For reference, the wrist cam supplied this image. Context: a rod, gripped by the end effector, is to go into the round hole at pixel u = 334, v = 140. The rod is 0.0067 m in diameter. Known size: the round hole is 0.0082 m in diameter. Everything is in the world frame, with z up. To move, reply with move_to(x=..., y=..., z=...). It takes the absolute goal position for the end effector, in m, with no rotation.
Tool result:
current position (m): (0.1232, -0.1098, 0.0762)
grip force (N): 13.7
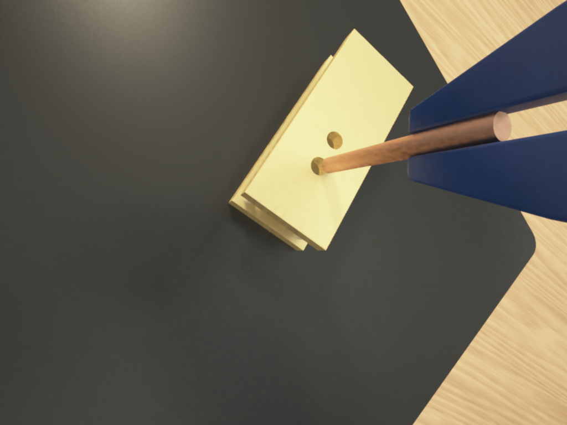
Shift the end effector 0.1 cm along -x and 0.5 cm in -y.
move_to(x=0.1222, y=-0.1148, z=0.0762)

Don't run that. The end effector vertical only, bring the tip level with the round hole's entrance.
move_to(x=0.1232, y=-0.1098, z=0.0736)
